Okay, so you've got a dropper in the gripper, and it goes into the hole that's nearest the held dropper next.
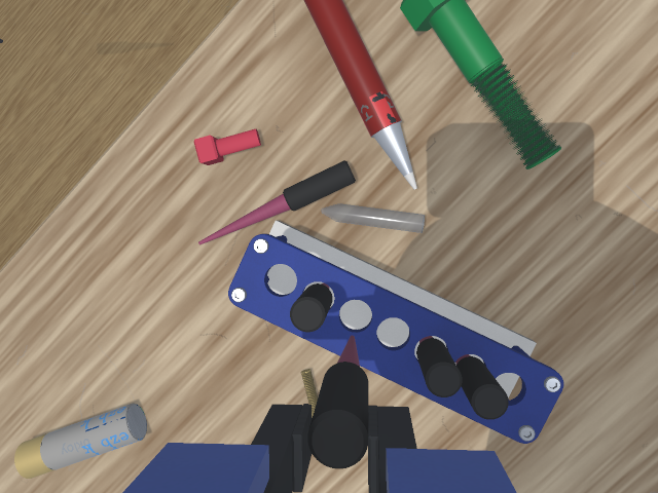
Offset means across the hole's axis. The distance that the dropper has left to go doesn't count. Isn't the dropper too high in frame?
No
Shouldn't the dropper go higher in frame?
Yes
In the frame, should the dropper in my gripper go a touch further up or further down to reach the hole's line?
up
